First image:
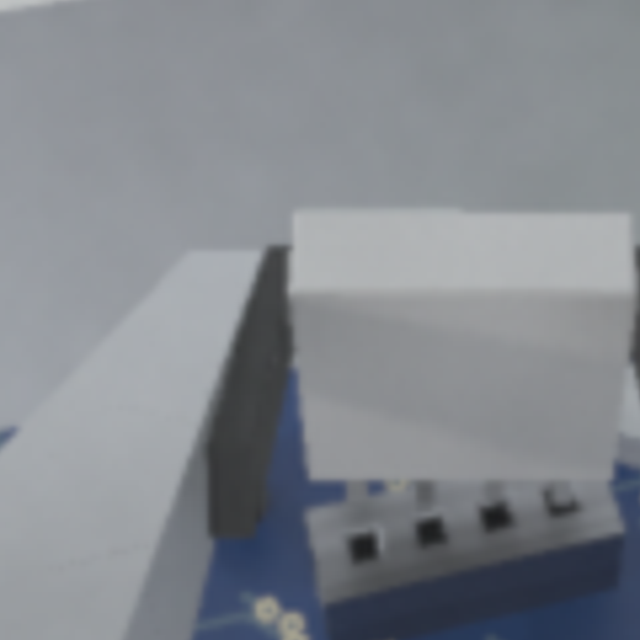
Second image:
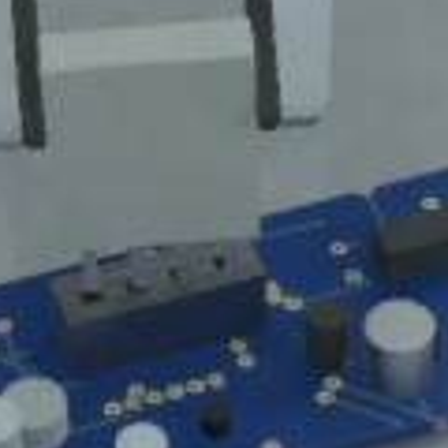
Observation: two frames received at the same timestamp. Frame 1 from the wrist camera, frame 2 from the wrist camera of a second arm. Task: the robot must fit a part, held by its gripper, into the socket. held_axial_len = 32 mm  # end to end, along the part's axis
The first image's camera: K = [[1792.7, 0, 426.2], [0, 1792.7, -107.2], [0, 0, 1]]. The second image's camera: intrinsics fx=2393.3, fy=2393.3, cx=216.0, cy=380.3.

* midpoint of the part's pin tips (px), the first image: [459, 492]
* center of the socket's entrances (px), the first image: [464, 521]
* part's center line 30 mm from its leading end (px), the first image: [462, 272]
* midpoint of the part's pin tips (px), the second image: [162, 281]
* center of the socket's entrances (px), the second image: [158, 276]
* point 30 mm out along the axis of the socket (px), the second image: [147, 69]
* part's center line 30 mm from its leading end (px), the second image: [146, 63]
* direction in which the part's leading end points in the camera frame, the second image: [0.04, 0.70, 0.71]
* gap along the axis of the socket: 1 mm
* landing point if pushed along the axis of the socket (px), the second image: [162, 287]
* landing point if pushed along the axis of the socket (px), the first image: [459, 499]

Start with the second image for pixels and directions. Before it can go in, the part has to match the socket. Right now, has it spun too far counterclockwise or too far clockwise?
clockwise

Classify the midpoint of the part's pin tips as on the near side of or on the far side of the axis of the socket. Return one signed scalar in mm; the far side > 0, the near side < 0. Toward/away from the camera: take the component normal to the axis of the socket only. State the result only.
-2

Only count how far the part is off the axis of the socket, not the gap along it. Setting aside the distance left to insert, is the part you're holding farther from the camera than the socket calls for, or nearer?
Nearer

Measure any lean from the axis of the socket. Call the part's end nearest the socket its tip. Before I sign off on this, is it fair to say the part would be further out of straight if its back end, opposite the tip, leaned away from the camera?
Yes

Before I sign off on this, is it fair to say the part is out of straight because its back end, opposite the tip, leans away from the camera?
Yes
